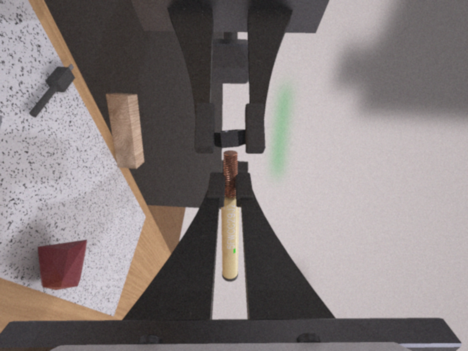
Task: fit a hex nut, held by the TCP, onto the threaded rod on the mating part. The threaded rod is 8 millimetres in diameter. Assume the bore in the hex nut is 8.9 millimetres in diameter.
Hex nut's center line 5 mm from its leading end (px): x=229, y=134
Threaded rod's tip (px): x=230, y=152
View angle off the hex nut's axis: 82°
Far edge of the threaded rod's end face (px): x=230, y=150
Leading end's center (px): x=230, y=145
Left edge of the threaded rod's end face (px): x=223, y=152
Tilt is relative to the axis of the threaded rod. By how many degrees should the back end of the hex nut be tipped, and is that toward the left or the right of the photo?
6°, toward the right.
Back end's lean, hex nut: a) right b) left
b
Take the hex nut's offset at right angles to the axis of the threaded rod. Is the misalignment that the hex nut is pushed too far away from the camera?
No
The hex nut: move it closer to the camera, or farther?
Farther
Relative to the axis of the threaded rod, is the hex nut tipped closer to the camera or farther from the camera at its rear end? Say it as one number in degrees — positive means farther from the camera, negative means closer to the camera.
10
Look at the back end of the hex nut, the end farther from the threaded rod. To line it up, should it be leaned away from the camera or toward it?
Toward it
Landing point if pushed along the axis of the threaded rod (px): x=230, y=161
